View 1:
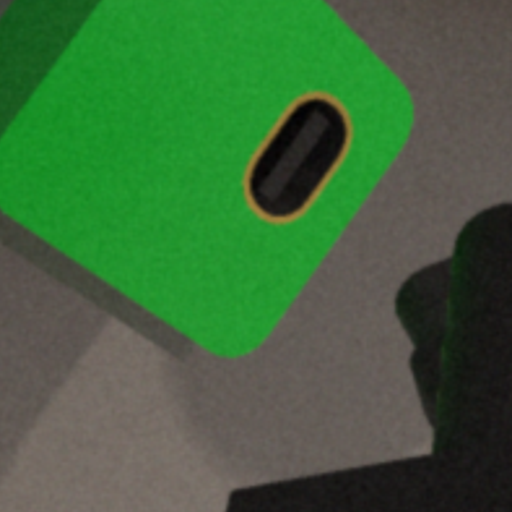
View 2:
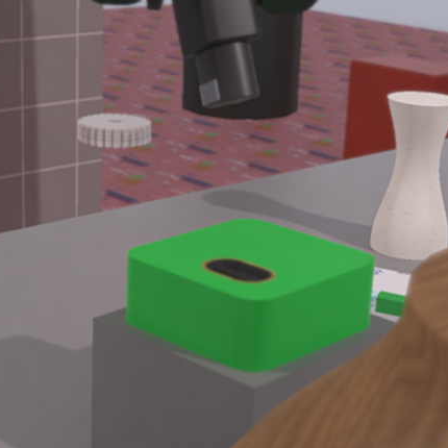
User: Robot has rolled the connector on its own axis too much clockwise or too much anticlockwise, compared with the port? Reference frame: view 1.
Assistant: clockwise
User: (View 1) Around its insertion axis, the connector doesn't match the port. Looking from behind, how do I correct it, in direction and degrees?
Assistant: Counter-clockwise by 26°
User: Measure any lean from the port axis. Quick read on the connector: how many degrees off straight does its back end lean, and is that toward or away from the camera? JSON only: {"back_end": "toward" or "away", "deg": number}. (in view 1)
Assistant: {"back_end": "toward", "deg": 5}
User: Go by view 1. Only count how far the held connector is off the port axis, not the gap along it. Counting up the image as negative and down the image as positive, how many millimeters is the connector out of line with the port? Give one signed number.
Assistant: +3 mm
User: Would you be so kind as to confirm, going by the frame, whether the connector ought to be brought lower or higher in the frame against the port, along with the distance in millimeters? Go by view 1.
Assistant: Higher, 3 mm
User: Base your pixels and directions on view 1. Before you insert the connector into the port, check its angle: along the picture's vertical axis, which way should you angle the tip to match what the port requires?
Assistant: Down
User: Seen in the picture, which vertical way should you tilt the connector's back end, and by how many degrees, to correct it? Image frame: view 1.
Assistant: Up, 20°
